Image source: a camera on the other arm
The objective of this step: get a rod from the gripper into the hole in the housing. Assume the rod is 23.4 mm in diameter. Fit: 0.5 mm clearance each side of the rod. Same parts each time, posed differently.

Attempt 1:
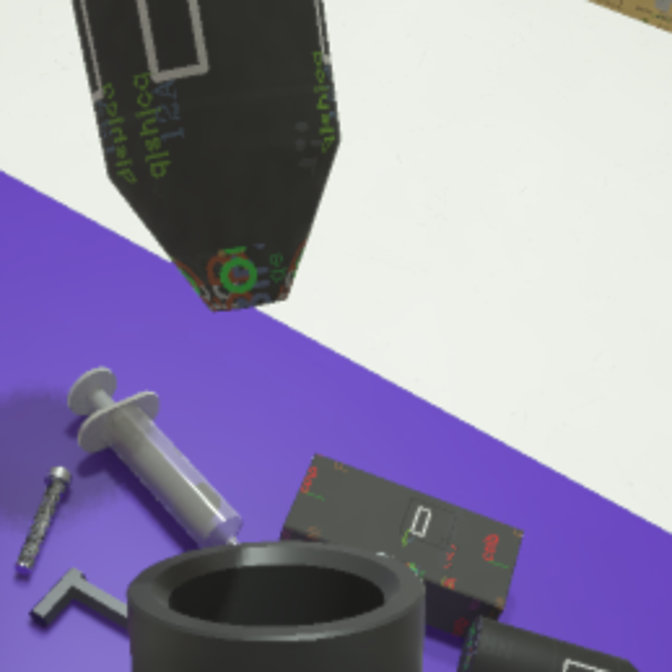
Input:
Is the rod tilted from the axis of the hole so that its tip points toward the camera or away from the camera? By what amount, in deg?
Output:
0 deg
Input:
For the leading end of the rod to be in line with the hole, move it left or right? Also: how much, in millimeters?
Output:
Right, 2.3 mm
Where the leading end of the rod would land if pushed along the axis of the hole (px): [255, 577]

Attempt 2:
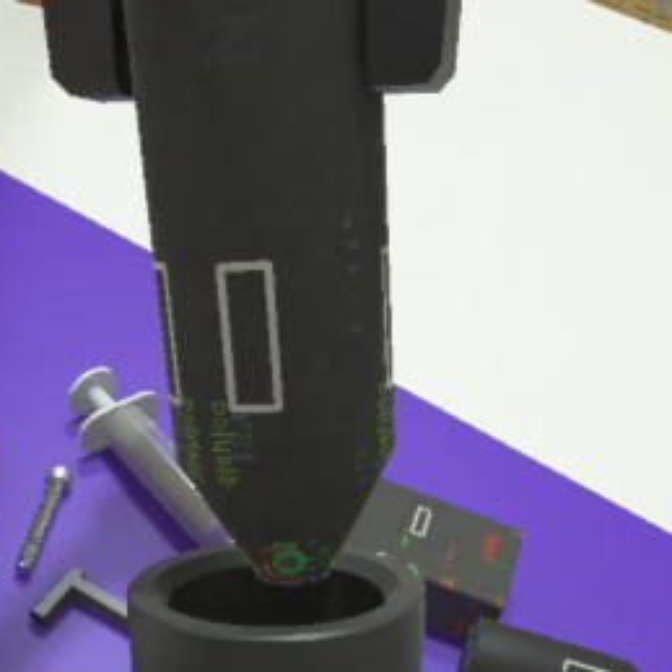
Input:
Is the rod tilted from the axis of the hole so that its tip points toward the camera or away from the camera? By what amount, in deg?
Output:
Away, 2 deg
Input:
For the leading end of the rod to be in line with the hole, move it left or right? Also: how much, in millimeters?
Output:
Left, 2.1 mm
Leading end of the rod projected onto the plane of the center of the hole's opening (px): [294, 582]

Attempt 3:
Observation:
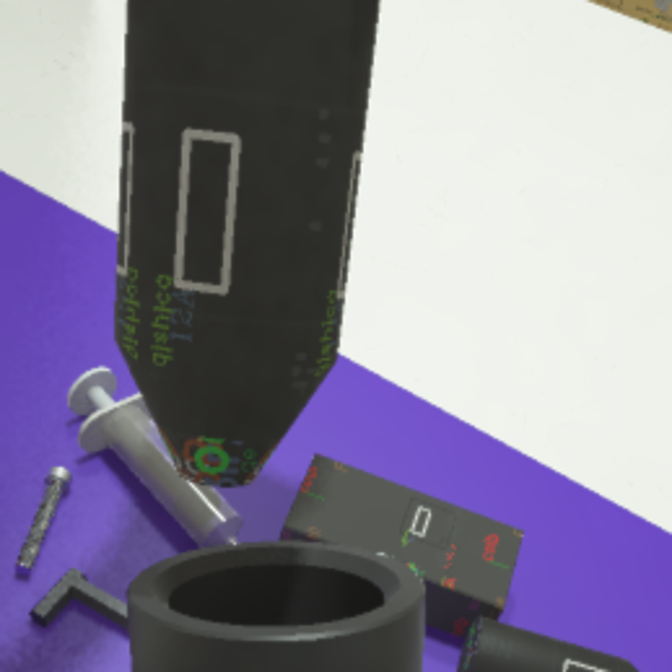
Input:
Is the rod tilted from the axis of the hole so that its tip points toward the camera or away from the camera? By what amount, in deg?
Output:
Away, 2 deg
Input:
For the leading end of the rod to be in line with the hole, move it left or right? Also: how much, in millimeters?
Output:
Right, 6.3 mm
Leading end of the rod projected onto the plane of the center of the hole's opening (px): [220, 578]

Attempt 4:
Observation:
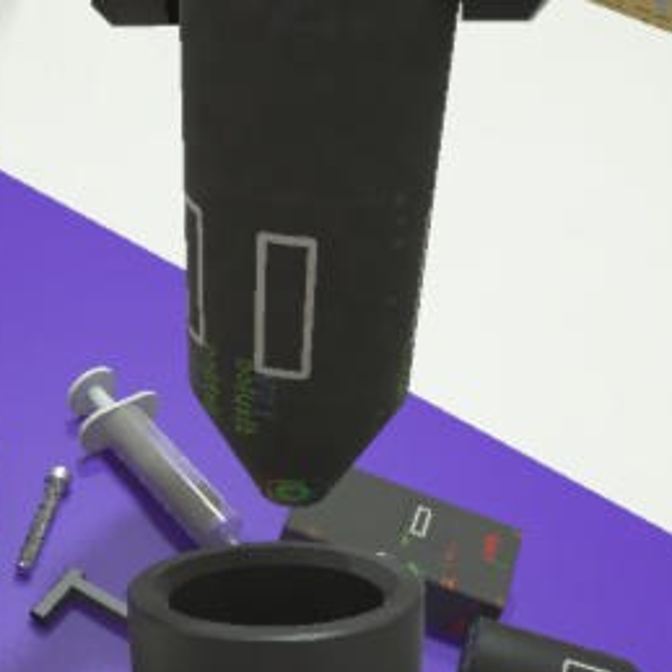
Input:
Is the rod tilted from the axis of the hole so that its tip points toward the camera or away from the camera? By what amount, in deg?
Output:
Away, 22 deg
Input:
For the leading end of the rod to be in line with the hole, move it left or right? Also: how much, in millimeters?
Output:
Left, 2.1 mm
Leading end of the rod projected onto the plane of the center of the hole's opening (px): [294, 564]
